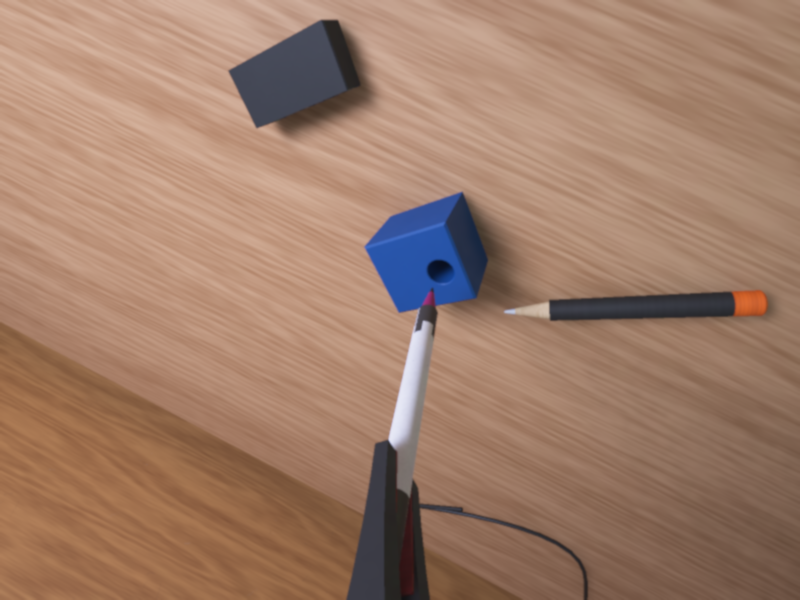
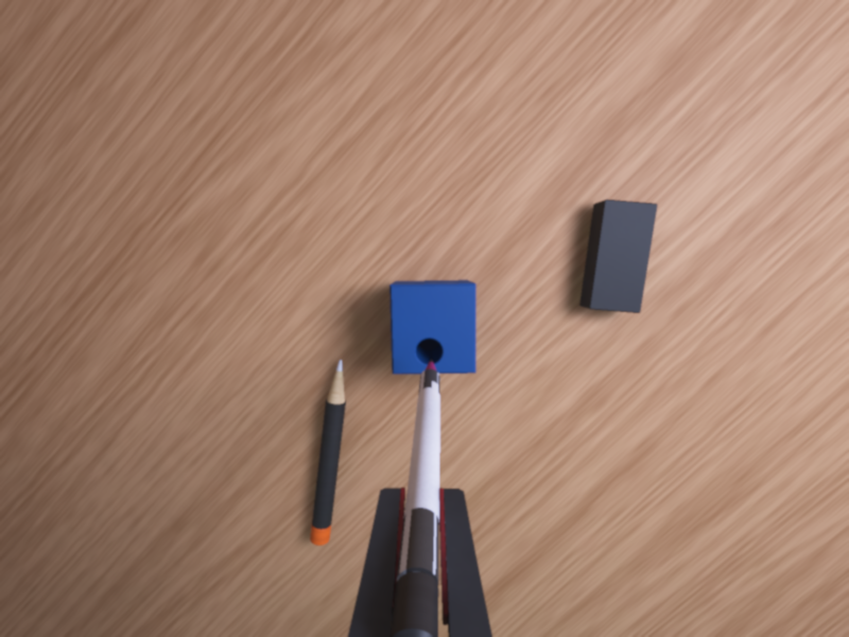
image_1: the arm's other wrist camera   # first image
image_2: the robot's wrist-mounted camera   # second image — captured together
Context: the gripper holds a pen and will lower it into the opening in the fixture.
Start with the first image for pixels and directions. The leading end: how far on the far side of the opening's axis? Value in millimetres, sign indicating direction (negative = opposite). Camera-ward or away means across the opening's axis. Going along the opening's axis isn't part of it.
-1.1
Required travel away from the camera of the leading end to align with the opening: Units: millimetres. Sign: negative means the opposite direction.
1.1
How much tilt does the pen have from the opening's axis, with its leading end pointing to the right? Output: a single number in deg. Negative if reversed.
-8.1
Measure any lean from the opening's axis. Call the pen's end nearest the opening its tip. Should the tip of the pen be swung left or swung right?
It should be swung right.
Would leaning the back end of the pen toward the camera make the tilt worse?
Yes
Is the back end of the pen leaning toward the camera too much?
Yes
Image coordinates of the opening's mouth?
(440, 272)
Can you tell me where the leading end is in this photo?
(432, 288)
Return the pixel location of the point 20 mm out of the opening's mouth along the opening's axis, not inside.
(430, 292)
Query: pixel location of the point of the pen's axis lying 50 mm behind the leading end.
(419, 356)
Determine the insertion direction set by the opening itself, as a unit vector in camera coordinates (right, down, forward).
[0.33, -0.57, 0.76]
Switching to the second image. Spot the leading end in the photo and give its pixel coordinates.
(431, 360)
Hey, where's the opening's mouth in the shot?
(429, 351)
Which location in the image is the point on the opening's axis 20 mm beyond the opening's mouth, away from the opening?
(429, 360)
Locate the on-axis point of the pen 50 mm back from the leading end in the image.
(428, 410)
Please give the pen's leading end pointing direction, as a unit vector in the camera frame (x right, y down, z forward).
[0.04, -0.29, 0.95]
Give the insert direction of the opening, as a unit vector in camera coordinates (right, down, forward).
[0.00, -0.14, 0.99]
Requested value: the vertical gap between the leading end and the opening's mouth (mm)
17.4 mm
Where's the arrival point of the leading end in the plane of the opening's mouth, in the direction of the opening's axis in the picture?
(430, 352)
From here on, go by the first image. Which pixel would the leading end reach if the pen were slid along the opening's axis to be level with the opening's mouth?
(440, 270)
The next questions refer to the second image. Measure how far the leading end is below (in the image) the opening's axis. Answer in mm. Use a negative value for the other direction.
0.6
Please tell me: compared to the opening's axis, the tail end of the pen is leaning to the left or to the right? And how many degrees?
left, 2.3°
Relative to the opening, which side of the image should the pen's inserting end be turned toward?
Left
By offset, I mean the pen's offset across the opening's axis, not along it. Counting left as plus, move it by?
0.9 mm
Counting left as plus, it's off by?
-0.9 mm
